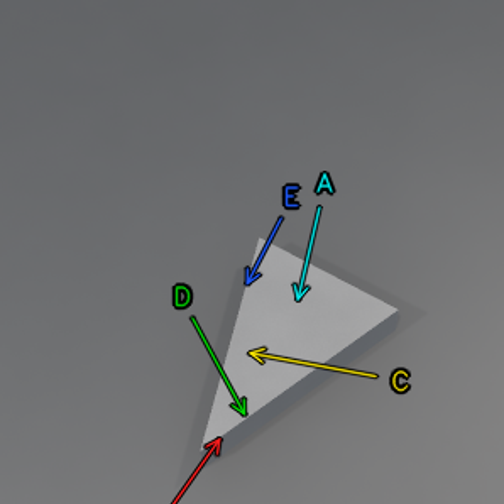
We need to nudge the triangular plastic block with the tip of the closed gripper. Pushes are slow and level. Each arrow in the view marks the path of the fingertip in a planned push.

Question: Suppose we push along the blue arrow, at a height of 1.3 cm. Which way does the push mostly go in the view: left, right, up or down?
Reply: down

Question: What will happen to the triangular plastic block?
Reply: It slides, and turns counterclockwise by about 25° (seen from above).
